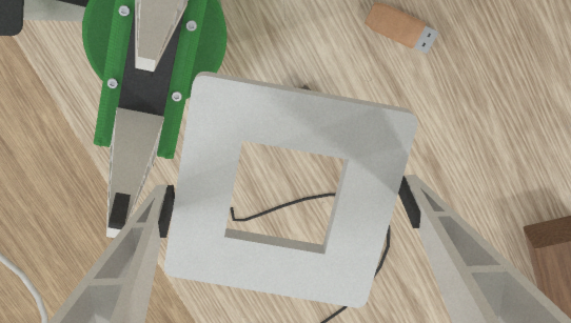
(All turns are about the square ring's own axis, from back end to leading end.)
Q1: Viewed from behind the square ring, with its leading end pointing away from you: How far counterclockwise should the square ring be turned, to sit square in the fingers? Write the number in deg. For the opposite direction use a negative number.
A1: 13
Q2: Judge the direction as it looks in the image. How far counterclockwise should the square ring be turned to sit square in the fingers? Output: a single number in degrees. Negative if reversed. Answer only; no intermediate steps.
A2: 13
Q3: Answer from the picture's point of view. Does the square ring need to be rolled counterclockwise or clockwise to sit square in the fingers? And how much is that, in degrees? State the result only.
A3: 13° counterclockwise
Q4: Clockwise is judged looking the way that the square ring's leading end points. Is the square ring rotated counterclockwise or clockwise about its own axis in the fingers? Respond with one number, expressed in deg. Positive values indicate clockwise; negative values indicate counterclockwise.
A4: 13
